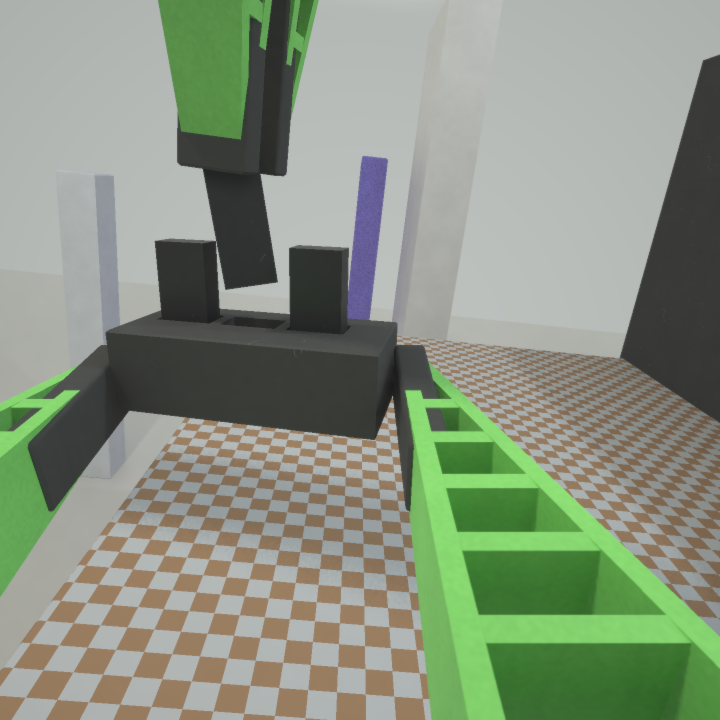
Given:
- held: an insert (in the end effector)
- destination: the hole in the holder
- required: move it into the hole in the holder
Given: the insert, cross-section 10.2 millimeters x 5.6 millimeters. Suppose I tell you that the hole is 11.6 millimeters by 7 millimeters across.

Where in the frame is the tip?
(251, 284)

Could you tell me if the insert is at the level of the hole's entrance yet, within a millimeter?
No

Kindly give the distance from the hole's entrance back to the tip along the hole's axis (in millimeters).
7.6 mm

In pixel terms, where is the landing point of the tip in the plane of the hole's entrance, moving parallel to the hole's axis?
(252, 322)

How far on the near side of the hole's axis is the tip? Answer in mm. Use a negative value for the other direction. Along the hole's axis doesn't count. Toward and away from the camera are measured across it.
-0.4

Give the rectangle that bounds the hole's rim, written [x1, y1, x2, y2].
[219, 316, 286, 328]

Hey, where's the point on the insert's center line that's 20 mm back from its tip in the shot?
(233, 179)

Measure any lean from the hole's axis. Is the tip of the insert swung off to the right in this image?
Yes.

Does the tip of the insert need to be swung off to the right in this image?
No.

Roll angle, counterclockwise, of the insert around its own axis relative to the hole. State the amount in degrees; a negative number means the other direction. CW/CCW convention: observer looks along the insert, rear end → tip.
+25

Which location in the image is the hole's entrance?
(253, 322)

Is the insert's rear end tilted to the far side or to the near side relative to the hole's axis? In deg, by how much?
Far side, 5 deg

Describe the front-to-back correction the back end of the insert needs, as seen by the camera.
Leaning toward the camera

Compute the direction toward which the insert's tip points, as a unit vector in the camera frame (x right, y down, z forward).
[0.12, 0.96, 0.26]

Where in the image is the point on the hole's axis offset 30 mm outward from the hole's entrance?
(248, 165)

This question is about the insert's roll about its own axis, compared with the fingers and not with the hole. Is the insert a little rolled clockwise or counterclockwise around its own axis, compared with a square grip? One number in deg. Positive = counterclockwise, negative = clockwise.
+25
